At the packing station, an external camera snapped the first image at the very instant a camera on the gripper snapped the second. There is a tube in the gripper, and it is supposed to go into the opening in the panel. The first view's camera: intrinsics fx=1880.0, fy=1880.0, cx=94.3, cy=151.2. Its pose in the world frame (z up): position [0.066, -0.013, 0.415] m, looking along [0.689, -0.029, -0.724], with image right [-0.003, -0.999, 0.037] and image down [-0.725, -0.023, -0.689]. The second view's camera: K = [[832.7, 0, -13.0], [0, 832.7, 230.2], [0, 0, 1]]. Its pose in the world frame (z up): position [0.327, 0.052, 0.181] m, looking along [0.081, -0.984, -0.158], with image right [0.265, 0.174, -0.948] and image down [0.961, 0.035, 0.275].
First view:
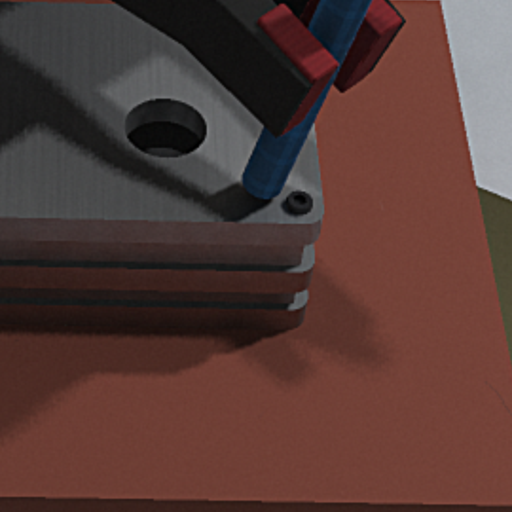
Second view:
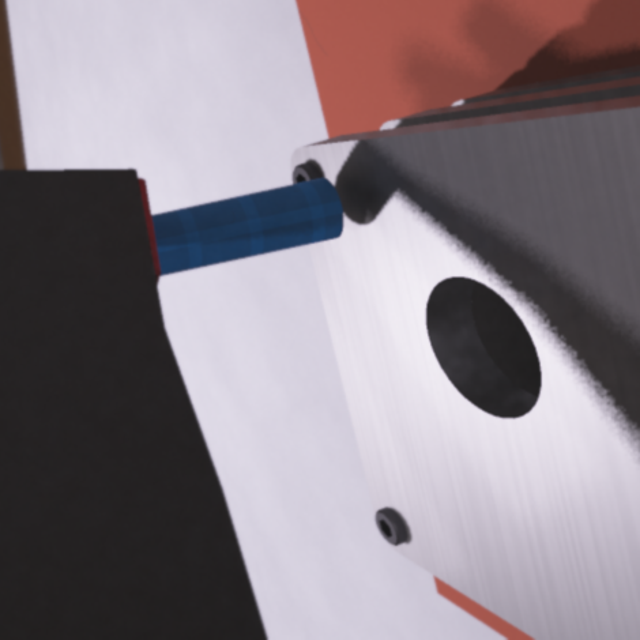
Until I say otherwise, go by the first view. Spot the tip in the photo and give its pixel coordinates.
[262, 182]

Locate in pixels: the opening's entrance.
[165, 127]

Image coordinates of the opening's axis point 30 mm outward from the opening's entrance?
[174, 31]

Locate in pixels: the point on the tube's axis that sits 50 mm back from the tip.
[333, 27]

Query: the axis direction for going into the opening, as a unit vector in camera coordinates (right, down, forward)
[-0.04, 0.69, 0.72]

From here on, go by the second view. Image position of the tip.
[329, 208]

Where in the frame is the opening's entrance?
[478, 346]

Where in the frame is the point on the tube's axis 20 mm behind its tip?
[198, 236]

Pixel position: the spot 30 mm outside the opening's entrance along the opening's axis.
[269, 419]

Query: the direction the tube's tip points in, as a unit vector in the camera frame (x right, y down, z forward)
[0.98, -0.21, -0.02]

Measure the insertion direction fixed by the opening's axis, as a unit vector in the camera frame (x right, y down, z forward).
[0.95, -0.27, 0.16]

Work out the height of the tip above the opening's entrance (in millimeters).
3.1 mm

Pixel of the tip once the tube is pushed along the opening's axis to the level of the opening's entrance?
[348, 202]

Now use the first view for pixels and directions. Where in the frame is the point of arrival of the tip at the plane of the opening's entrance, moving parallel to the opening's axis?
[260, 191]

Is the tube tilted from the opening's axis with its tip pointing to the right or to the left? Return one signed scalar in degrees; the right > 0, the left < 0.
-11

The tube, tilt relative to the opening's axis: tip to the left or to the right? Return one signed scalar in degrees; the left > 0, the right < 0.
+11

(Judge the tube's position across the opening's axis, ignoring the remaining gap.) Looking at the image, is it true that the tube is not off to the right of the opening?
No

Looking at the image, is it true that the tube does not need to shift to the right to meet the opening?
Yes

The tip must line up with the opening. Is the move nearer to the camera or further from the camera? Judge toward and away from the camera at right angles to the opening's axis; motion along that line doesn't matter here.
Further

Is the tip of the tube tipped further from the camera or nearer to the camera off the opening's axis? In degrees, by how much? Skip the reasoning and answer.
Further, 2°

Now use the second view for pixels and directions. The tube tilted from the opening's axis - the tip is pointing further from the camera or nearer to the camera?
Nearer

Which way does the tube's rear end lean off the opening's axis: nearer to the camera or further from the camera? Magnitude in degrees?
Further, 9°
